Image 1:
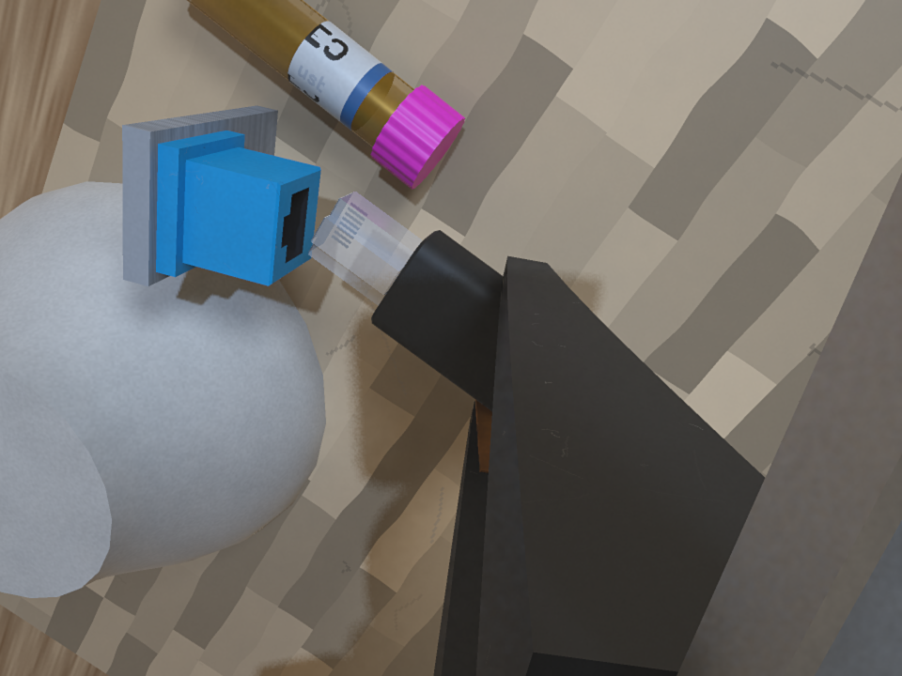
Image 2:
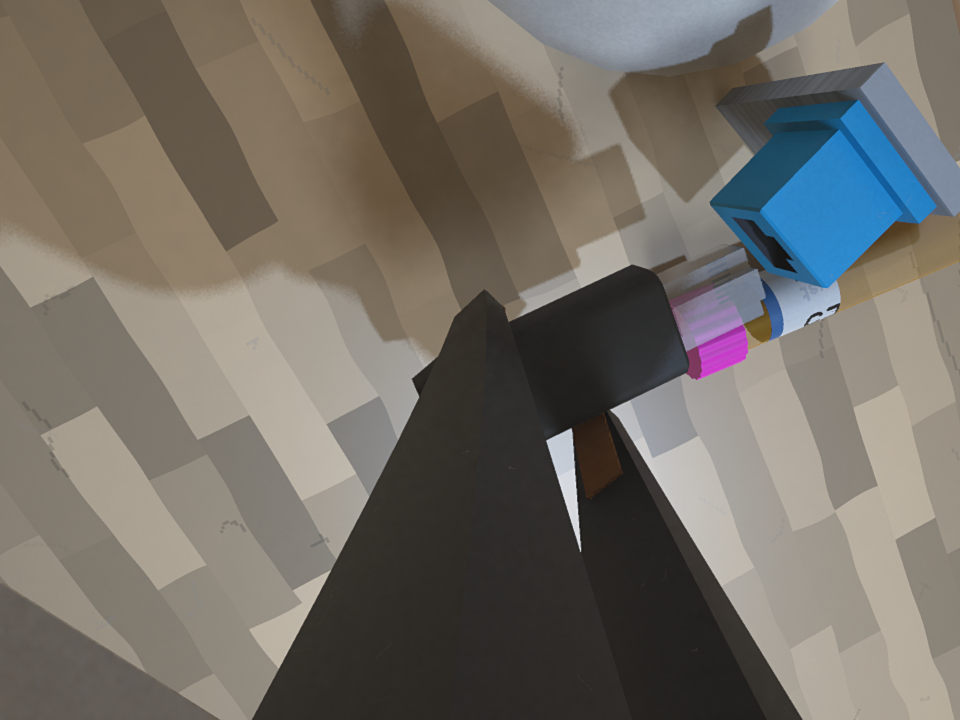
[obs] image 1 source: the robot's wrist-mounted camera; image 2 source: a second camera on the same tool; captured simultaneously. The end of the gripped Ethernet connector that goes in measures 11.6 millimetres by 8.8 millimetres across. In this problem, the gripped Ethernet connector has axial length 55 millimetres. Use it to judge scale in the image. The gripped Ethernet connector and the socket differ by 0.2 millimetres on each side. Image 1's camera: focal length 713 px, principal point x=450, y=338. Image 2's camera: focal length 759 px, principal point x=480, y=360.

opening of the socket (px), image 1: x=297, y=225
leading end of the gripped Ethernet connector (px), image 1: x=331, y=222
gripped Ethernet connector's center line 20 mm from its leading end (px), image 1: x=427, y=292
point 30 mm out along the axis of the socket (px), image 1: x=467, y=268
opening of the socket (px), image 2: x=764, y=244
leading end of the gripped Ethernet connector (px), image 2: x=744, y=277
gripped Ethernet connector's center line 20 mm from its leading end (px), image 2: x=634, y=330
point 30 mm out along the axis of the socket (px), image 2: x=631, y=379
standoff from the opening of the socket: 5.7 mm
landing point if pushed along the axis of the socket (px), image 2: x=769, y=252
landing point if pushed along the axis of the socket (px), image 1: x=299, y=214
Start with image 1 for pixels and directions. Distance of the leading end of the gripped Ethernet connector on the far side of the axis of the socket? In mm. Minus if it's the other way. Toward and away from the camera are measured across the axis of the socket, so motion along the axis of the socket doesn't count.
-0.1
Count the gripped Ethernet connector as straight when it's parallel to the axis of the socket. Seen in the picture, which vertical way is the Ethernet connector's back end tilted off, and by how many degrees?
Down, 22°
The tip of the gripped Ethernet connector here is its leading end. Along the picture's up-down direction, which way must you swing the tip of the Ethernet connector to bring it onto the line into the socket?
Downward
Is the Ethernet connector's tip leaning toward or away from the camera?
It's leaning toward the camera.
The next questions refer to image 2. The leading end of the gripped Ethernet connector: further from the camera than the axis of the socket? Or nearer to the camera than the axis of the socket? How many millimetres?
1.3 mm further
